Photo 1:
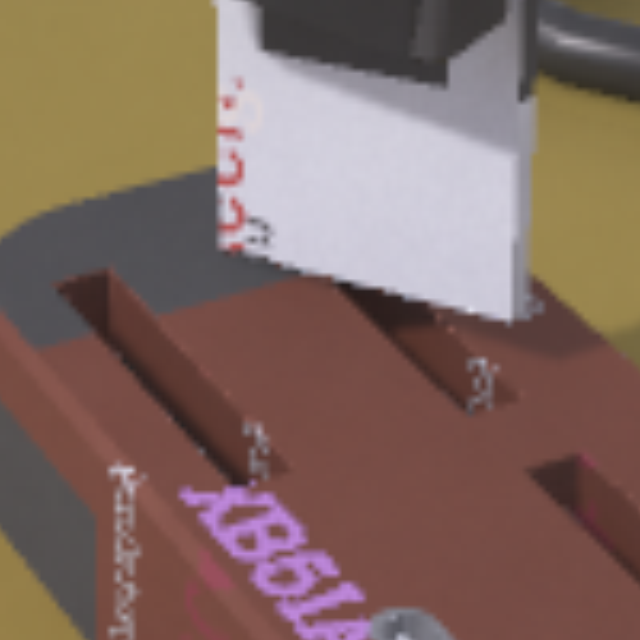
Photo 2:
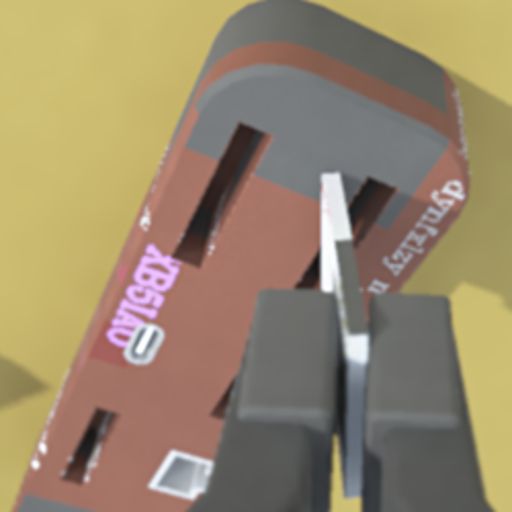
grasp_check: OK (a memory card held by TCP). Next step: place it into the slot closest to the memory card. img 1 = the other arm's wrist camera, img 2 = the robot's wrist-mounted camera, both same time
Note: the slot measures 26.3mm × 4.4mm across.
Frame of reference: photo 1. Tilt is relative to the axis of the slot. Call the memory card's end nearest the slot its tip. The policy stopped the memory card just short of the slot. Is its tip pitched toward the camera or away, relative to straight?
Its tip is pitched toward the camera.

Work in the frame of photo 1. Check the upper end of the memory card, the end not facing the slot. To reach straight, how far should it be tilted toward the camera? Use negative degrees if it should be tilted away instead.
11°

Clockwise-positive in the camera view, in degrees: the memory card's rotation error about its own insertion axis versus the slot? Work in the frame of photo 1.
-25°

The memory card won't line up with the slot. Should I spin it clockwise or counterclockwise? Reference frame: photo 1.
Spin it 25° clockwise.

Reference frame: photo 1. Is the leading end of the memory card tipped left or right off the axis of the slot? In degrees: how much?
right, 4°

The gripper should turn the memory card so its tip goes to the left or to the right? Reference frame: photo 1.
So the tip goes to the left.
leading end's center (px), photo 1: [368, 282]
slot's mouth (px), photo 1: [392, 307]
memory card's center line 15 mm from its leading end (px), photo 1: [371, 72]
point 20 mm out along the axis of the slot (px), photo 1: [414, 51]
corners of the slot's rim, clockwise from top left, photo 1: [273, 224], [324, 210], [522, 397], [468, 414]
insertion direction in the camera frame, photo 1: [-0.04, 0.76, 0.65]
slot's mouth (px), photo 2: [338, 248]
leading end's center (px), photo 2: [330, 249]
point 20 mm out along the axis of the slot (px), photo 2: [331, 360]
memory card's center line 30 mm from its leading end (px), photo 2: [353, 409]
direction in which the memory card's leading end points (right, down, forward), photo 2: [-0.12, -0.55, 0.83]
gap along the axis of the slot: 2.0 mm
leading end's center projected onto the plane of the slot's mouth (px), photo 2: [331, 239]
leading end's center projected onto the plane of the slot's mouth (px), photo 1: [366, 306]

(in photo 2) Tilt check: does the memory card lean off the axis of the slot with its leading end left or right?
left

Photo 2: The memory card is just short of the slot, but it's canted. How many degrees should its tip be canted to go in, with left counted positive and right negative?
-7°
